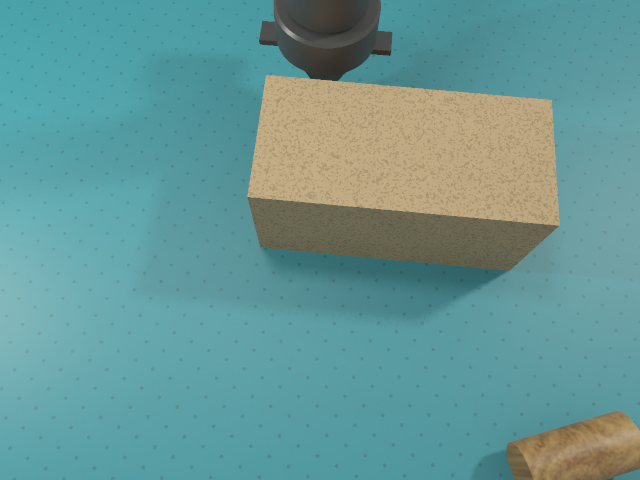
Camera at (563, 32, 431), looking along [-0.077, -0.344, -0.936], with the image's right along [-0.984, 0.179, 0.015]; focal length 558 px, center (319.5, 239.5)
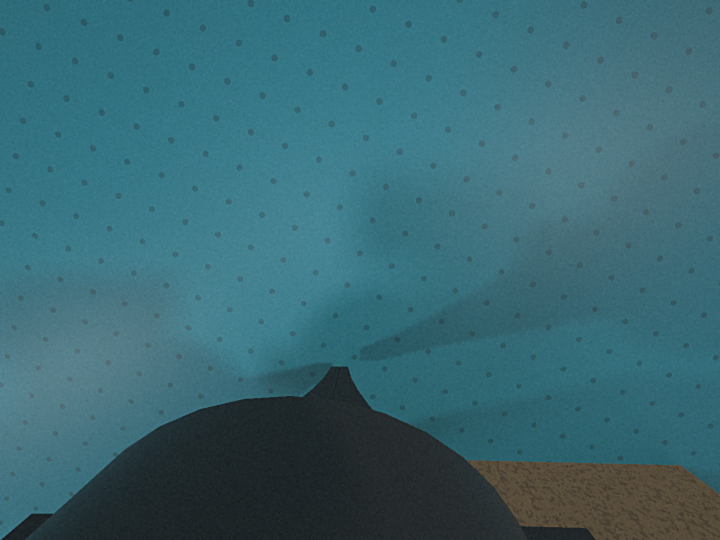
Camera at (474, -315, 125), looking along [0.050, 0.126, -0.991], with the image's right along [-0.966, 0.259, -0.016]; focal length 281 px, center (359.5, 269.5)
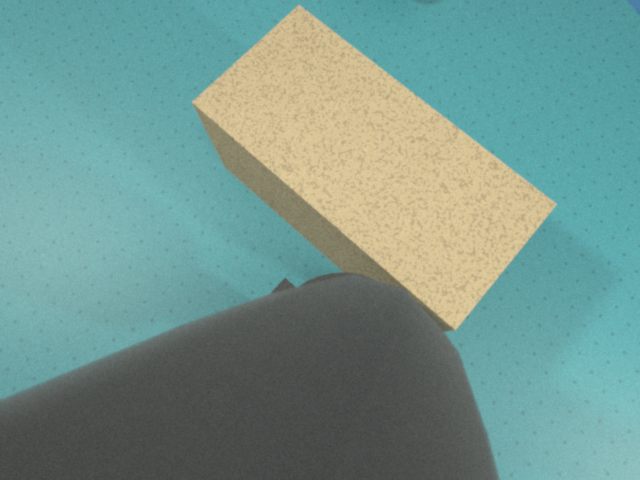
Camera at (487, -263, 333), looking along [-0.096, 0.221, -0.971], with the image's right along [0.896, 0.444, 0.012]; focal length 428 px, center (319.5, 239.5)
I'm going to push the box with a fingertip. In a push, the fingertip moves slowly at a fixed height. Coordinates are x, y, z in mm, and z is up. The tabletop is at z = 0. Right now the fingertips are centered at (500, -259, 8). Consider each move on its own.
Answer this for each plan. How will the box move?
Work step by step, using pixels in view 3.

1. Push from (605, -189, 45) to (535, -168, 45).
Center of mass: (361, 182)
Path: (523, 324) to (438, 251)
The line of the push goes through the center of mass.
That leaves almost no lever to turn it.
Answer: It slides along with almost no turn.

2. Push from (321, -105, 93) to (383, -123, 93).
Center of mass: (361, 182)
Path: (197, 11) to (267, 69)
Looking along the push, its line passes 2 mm left of the center of mass.
That leaves almost no lever to turn it.
Answer: It slides along with almost no turn.
